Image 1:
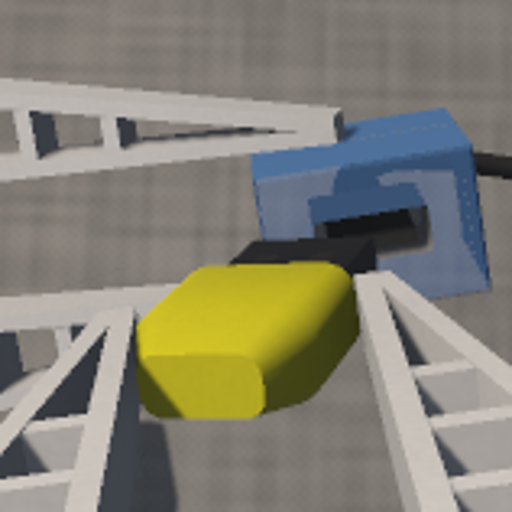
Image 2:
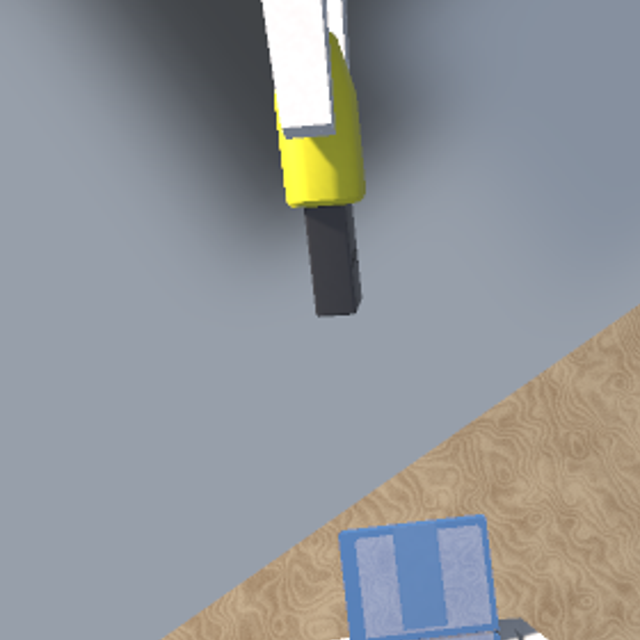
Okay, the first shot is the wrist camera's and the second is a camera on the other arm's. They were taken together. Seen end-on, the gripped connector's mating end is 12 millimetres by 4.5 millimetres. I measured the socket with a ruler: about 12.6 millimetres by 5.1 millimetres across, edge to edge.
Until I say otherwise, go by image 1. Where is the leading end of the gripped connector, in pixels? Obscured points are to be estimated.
(315, 260)
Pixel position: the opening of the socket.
(373, 236)
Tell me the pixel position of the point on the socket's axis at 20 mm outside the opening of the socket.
(391, 288)
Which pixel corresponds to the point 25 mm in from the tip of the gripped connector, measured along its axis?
(220, 364)
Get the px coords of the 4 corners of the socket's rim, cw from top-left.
(312, 223), (428, 204), (434, 250), (319, 268)
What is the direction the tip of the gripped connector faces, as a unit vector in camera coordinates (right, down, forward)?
[0.28, -0.26, 0.92]
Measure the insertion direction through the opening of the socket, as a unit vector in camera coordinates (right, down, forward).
[-0.07, -0.19, 0.98]
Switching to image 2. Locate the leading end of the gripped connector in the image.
(340, 308)
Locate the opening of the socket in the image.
(415, 527)
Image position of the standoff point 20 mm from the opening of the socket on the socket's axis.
(396, 364)
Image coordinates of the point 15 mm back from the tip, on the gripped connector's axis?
(325, 174)
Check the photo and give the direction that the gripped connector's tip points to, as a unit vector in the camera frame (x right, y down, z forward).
[0.07, 0.95, 0.31]
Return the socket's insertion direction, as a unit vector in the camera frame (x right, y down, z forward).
[0.12, 0.99, -0.05]
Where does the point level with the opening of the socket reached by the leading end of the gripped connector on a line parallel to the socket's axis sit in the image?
(365, 530)
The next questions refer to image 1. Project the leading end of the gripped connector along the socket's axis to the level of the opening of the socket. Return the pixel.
(302, 197)
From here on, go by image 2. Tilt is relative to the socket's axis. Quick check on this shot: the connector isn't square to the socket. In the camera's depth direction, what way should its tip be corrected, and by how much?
Toward the camera, 21.1°
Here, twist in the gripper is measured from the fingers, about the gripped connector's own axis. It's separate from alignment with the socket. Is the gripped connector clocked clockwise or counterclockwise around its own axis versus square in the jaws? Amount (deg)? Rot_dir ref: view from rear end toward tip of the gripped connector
counterclockwise, 0.4°
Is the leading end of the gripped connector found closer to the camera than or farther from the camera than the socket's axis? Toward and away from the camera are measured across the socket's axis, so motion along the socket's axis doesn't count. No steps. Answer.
closer
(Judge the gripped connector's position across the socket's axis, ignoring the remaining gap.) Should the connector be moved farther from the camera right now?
Yes
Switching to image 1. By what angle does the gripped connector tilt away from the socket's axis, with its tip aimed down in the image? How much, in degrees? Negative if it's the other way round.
-4.6
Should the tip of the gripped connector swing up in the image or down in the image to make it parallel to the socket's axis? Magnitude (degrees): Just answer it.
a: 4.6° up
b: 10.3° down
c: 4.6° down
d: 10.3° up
c
